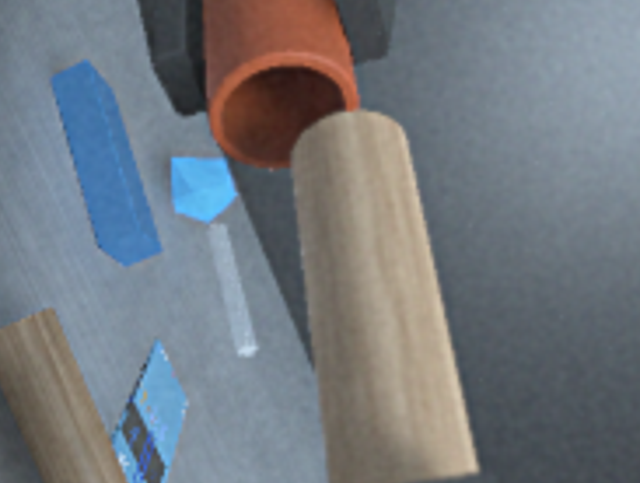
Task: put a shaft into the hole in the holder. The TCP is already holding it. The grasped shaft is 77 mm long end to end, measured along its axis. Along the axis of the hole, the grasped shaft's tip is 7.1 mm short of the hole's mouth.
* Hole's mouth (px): (283, 116)
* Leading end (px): (348, 155)
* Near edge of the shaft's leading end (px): (344, 112)
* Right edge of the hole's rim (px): (346, 104)
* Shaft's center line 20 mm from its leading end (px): (368, 277)
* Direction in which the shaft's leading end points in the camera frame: [0.00, -0.84, 0.54]
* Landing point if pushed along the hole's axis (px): (342, 117)
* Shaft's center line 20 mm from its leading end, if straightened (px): (368, 277)

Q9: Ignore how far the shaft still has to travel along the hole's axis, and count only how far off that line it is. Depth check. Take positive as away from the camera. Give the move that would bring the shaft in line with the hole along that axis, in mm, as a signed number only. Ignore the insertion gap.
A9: -2.2

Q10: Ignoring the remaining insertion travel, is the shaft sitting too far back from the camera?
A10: Yes.

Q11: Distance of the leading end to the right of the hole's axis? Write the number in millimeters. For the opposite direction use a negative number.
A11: 7.6
